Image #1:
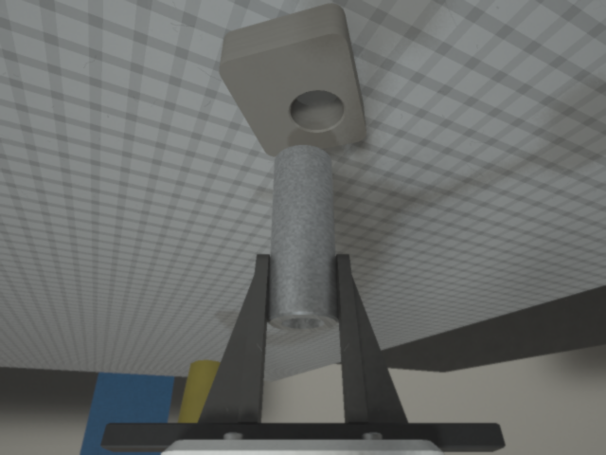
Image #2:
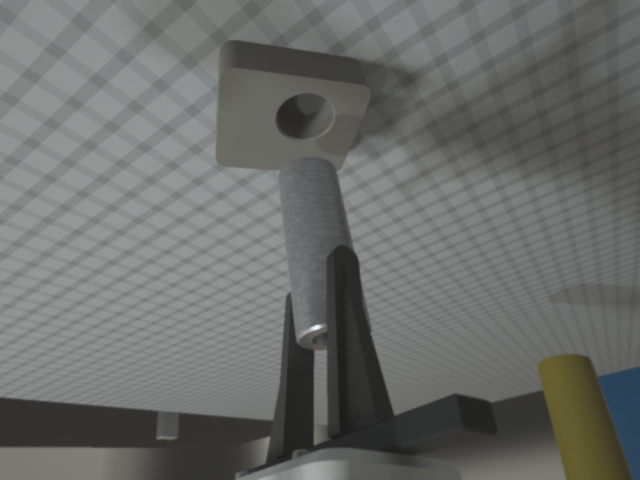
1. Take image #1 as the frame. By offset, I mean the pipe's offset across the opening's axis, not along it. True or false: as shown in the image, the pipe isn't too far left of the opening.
False
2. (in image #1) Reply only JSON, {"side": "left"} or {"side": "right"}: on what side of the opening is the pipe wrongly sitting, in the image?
{"side": "left"}
